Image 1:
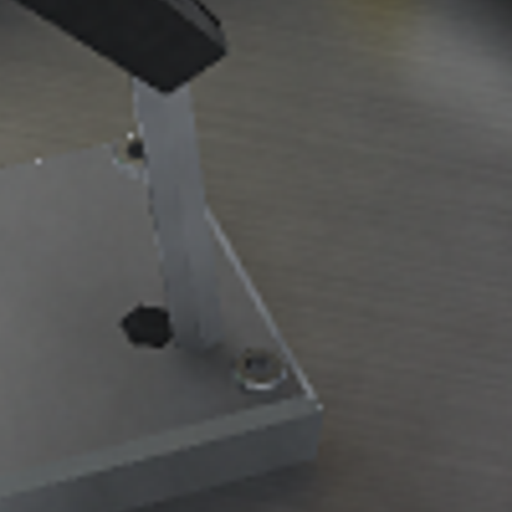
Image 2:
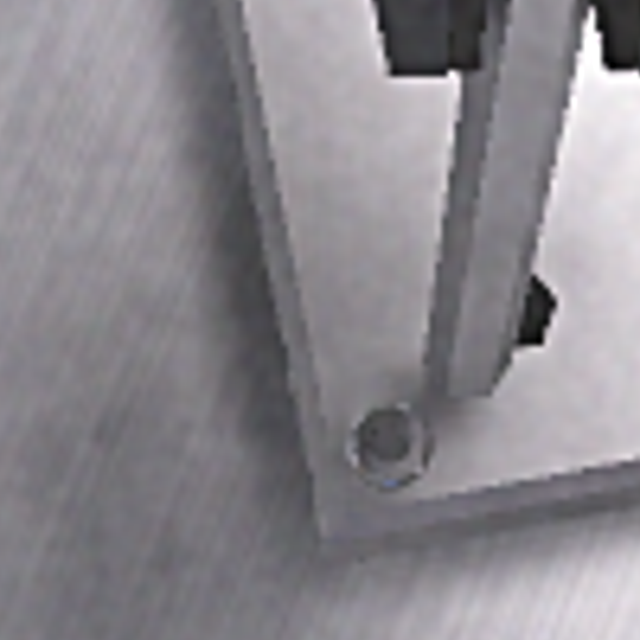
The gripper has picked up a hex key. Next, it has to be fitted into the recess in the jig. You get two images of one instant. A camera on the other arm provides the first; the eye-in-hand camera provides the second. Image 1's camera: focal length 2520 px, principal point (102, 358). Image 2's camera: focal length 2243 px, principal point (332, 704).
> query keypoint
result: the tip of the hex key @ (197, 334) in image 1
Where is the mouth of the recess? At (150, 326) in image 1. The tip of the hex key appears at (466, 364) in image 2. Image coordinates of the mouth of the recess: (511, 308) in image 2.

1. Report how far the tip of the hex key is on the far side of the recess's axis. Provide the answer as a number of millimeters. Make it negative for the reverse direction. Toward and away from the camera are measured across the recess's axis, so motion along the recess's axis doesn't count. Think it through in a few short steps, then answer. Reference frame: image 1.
Image 1: tip at (197, 334), recess at (150, 326)
Image 2: tip at (466, 364), recess at (511, 308)
Let g be the gap along the axis, d the offset away from image 1's camera, and s the offset to the right in image 1
s ≈ 5.2 mm
In image 1 it looks -0.4 mm out along the axis: 0.68 g + 0.74 d - 0.01 s = -0.4
In image 2 it looks -1.9 mm across the axis (right is positive): 1.0 d + 0.02 s = -1.9
Solving: g = 1.7 mm, d = -2.0 mm
Final answer: -2.0

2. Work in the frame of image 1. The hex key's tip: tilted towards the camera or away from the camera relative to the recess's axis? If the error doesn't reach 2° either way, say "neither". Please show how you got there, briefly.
If it were straight, the hex key would be seen about 43° from end-on
It's seen about 42° from end-on
Its top leans 43 - 42 = 1° towards the camera, so its tip points away from the camera
Final answer: neither

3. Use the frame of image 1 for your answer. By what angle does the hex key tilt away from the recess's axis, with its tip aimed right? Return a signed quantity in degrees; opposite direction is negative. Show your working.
Tip at (197, 334)
30 mm back along its center line: (167, 134)
If it were straight, that would be at (219, 129)
The difference has a component of 51.5 px left
At about 10.14 px/mm, that's 51.5 / 10.14 = 5.1 mm
Its top leans asin(5.1 / 30) = 10° that way, so its tip points right
Final answer: 10

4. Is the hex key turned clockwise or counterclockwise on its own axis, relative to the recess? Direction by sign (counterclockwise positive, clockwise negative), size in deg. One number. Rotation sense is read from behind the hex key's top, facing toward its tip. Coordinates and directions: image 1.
-11

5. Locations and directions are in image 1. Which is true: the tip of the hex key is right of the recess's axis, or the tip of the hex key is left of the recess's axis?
Right

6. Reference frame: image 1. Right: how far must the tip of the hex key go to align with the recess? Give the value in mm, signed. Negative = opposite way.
-5.2
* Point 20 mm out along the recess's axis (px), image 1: (161, 195)
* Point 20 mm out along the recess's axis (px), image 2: (539, 213)
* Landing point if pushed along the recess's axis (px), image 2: (465, 371)
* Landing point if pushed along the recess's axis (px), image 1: (196, 344)
